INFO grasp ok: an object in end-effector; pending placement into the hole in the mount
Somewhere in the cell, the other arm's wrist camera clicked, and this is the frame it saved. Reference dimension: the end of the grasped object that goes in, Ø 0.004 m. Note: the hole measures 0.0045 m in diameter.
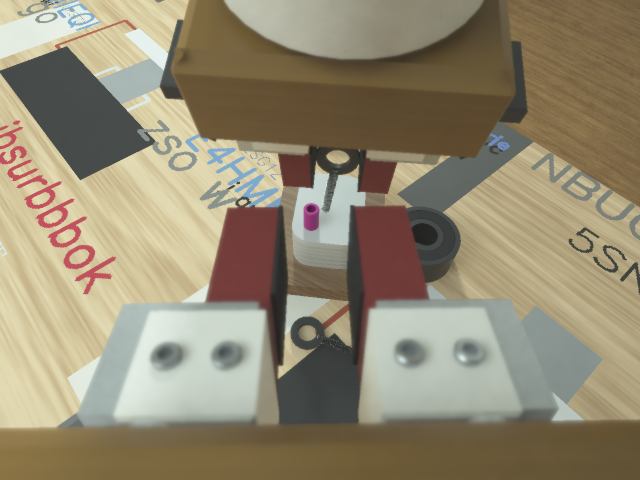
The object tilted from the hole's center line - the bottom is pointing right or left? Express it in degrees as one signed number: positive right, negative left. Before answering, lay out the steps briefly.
Bottom at (325, 209)
30 mm back along its center line: (337, 160)
If it were straight, that would be at (327, 160)
The difference has a component of 9.7 px right
At about 2.59 px/mm, that's 9.7 / 2.59 = 3.7 mm
Its tail end leans asin(3.7 / 30) = 7° that way, so its bottom points left
=> -7
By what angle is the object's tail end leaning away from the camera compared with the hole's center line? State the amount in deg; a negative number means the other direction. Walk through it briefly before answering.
If it were straight, the object would be seen about 39° from end-on
It's seen about 40° from end-on
Its tail end leans 40 - 39 = 1° farther from the camera, so its bottom points closer to the camera
=> 1
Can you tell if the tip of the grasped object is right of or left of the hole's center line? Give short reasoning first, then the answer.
Bottom at (325, 209), hole at (311, 208)
Gap along the axis ≈ 10.2 mm
Pushed straight in, it lands at (324, 223)
Its miss has a component of 13.6 px right
Scale that way ≈ 2.15 px/mm
Offset = 13.6 / 2.15 = 6.3 mm
=> right
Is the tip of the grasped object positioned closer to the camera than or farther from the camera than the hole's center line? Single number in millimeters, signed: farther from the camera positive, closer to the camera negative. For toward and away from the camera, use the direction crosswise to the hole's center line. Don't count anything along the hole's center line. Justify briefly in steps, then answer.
Bottom at (325, 209), hole at (311, 208)
Gap along the axis ≈ 10.2 mm
Pushed straight in, it lands at (324, 223)
Its miss has a component of 14.2 px closer to the camera
Scale that way ≈ 1.69 px/mm
Offset = 14.2 / 1.69 = 8.4 mm
=> -8.4
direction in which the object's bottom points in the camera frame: [-0.14, 0.57, 0.81]
